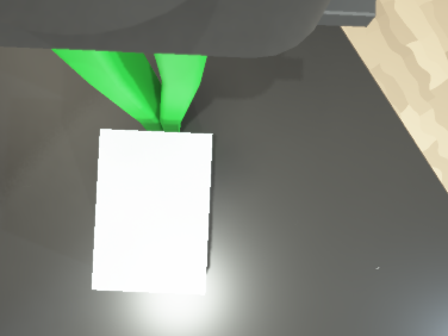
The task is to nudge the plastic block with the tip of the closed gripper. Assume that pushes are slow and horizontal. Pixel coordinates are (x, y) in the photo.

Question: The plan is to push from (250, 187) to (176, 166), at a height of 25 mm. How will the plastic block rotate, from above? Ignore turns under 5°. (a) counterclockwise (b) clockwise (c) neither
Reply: a

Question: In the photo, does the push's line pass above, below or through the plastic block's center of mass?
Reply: Above it

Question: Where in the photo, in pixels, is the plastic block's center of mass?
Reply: (158, 213)
